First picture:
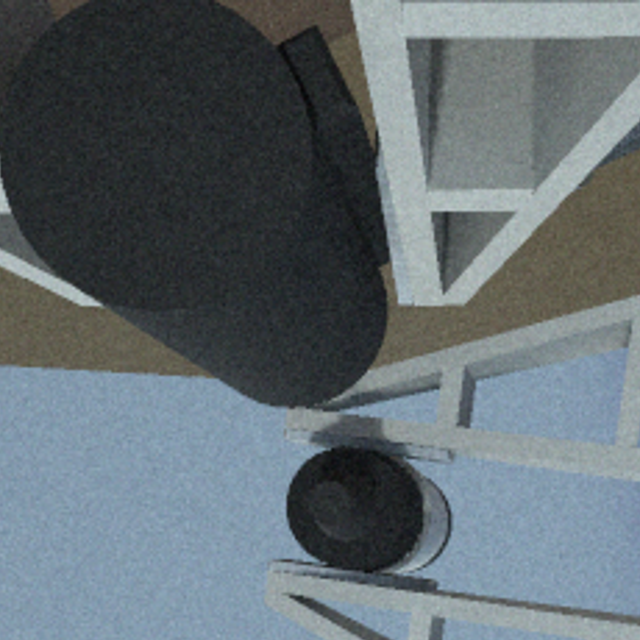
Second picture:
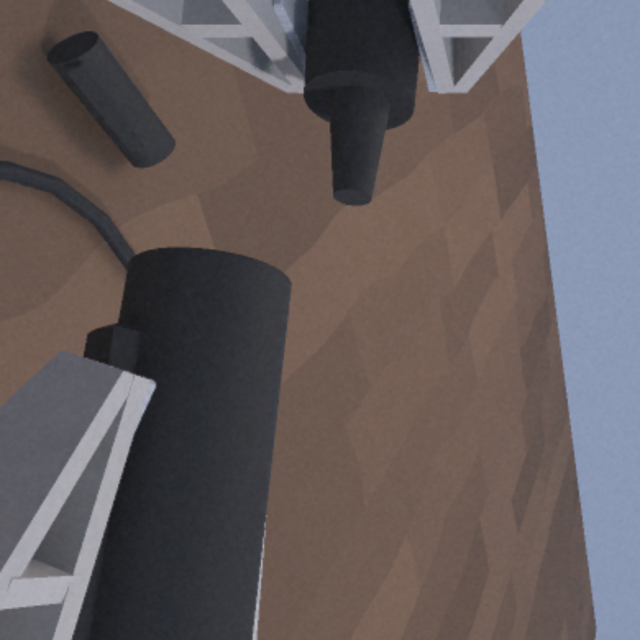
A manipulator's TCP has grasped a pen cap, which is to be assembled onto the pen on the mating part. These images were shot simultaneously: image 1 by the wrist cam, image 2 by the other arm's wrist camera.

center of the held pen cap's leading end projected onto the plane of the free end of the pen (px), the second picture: [221, 213]

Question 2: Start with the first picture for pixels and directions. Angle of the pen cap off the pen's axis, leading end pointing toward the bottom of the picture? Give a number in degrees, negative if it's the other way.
1

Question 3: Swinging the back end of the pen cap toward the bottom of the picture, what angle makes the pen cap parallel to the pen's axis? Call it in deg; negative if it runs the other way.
1
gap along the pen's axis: 7 mm
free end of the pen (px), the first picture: [329, 503]
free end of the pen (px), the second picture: [352, 197]
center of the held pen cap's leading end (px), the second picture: [213, 273]
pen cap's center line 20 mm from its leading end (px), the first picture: [238, 249]
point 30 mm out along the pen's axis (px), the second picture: [329, 499]
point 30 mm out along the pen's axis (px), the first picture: [264, 485]
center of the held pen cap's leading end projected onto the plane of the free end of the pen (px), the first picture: [305, 325]
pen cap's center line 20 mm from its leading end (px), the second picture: [185, 468]
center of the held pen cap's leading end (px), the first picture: [291, 310]

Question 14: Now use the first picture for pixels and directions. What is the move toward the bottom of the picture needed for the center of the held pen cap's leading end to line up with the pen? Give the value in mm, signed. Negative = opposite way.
15

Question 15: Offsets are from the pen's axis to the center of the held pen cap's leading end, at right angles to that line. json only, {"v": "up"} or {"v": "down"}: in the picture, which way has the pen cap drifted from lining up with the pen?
{"v": "up"}

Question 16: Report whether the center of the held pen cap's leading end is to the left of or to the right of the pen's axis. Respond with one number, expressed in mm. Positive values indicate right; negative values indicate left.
-2
